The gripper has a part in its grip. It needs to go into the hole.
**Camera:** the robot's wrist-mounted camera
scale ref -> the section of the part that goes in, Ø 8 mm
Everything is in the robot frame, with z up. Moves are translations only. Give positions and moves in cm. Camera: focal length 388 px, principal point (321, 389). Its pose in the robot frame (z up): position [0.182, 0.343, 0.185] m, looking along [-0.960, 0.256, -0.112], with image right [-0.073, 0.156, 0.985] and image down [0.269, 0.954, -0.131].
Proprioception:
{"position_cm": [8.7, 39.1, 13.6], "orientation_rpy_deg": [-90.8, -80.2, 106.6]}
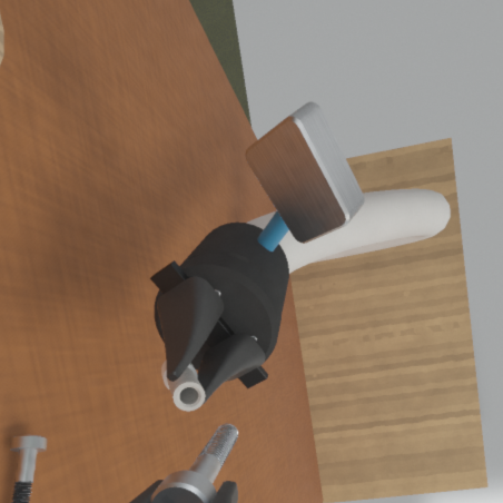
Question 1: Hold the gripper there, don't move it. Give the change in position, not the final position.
[0.0, 0.0, 0.0]
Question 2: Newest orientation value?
[-90.8, -80.2, 106.6]
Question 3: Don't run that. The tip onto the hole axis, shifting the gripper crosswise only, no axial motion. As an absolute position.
[9.0, 39.0, 13.0]
